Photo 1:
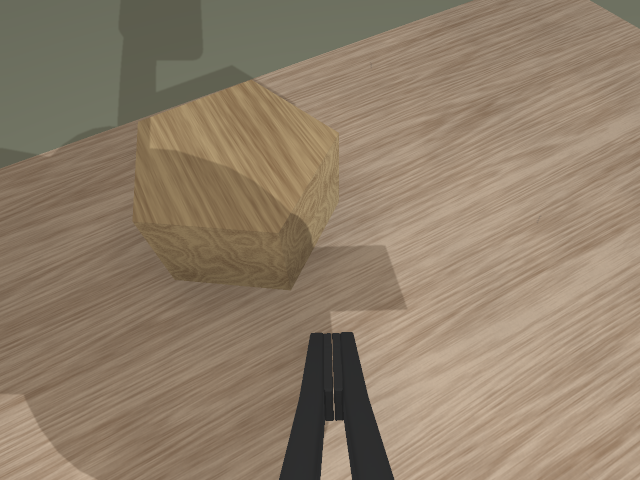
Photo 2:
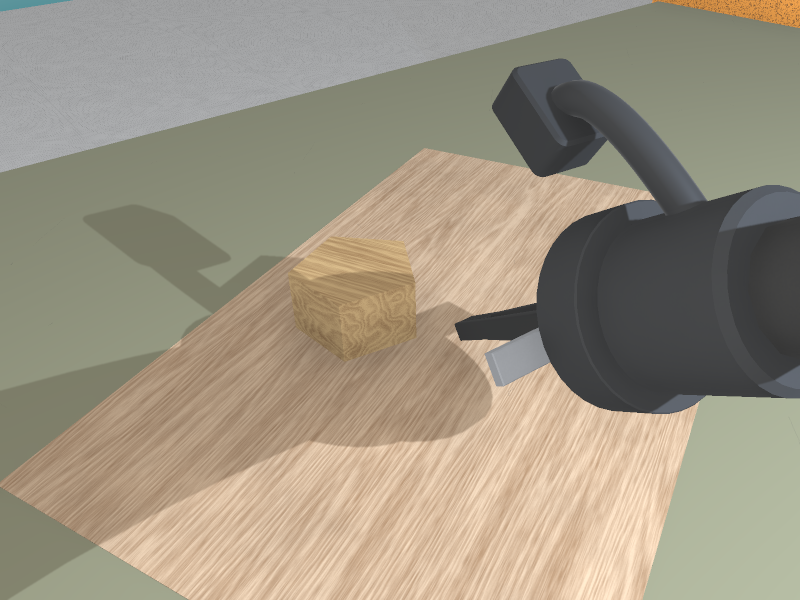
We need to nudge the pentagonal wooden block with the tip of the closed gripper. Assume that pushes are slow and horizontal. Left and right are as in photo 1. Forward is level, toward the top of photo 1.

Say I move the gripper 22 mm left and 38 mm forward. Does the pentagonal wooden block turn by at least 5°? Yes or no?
No

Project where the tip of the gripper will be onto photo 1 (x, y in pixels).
(272, 245)
